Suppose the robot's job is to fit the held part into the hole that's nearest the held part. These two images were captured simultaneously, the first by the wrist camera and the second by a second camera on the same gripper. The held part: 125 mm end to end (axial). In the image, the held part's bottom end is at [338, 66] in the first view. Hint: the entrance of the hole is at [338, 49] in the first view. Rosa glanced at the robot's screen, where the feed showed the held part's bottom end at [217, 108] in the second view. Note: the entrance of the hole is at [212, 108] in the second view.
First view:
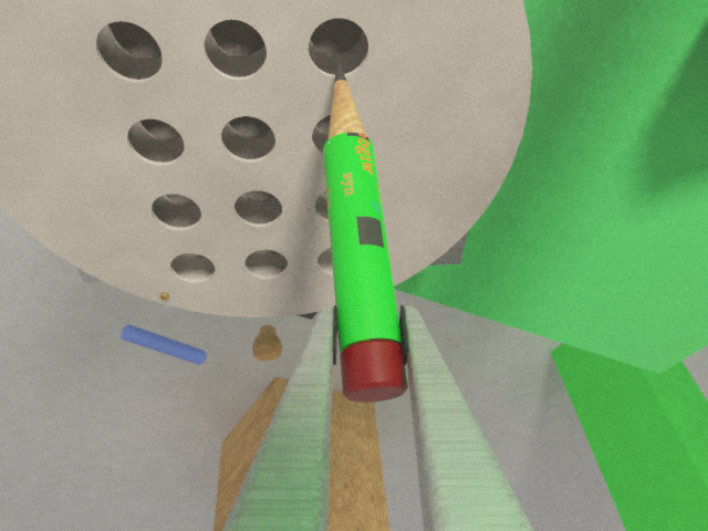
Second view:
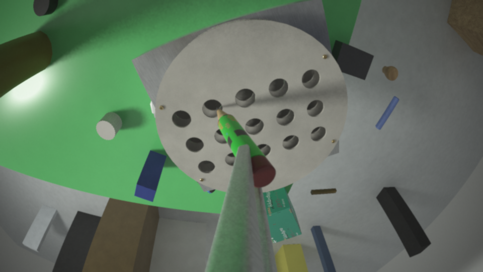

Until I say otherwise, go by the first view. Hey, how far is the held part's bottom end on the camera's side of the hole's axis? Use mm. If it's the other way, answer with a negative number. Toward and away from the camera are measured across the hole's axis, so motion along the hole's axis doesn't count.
-5.5
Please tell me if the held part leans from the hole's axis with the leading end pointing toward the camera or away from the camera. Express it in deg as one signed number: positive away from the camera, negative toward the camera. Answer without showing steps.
-15
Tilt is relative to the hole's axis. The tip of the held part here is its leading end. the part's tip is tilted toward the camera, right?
yes
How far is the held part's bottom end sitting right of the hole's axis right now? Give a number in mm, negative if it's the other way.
-0.9
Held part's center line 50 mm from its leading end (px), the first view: [350, 170]
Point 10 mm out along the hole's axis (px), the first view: [340, 61]
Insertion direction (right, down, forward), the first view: [-0.08, -0.71, 0.69]
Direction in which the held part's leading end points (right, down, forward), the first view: [-0.09, -0.87, 0.48]
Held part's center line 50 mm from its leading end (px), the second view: [229, 126]
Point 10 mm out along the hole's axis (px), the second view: [212, 112]
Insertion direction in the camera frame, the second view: [-0.08, -0.55, 0.83]
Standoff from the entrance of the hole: 2.2 mm
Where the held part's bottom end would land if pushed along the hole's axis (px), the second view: [217, 107]
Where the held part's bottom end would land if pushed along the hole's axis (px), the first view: [338, 63]
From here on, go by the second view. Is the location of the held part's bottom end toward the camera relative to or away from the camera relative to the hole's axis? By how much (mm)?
Toward, 2.2 mm
